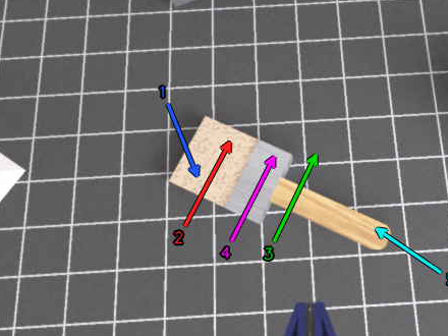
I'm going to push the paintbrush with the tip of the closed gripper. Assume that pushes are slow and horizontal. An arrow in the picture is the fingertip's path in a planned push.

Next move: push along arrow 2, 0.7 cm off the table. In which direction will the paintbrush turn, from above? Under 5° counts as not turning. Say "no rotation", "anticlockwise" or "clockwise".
clockwise
